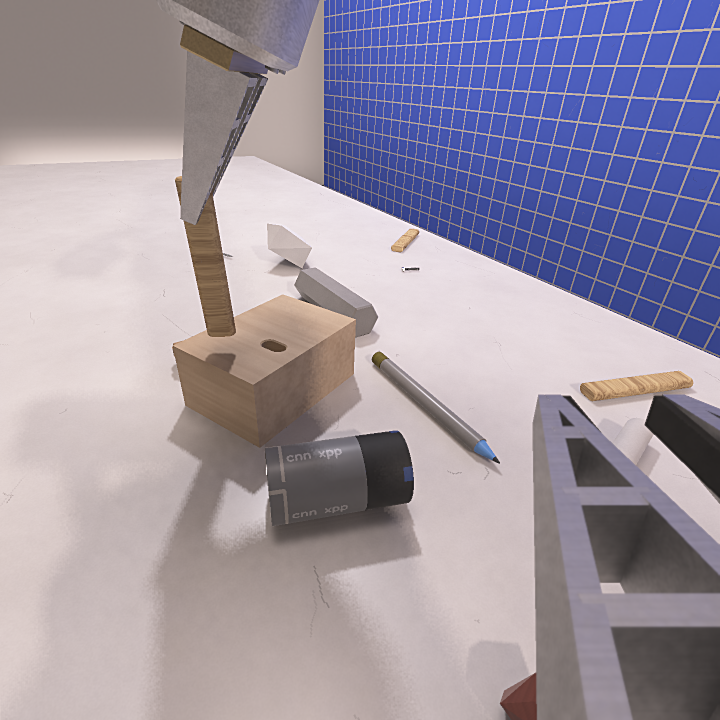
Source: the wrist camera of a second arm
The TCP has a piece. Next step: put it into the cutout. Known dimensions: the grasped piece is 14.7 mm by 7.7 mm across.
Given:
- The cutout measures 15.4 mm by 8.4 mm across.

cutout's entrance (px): (273, 345)
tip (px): (222, 333)
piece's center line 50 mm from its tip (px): (204, 240)
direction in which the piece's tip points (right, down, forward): [0.00, 0.83, 0.55]
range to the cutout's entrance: 25.1 cm
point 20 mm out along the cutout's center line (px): (271, 312)

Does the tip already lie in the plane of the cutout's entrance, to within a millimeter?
no
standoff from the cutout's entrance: 9.5 mm
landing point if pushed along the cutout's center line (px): (224, 349)
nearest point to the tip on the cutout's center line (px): (272, 330)

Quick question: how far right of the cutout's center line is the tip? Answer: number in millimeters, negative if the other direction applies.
-26.1

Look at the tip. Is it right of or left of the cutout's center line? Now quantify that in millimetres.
left, 26.1 mm

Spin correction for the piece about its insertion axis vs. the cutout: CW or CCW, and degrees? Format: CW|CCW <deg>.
CW 38

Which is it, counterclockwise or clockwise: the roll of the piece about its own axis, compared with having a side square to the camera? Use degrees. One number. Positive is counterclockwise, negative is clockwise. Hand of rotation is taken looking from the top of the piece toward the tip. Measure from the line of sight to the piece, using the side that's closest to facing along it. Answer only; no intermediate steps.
-16

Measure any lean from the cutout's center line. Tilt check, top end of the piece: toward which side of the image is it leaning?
Left
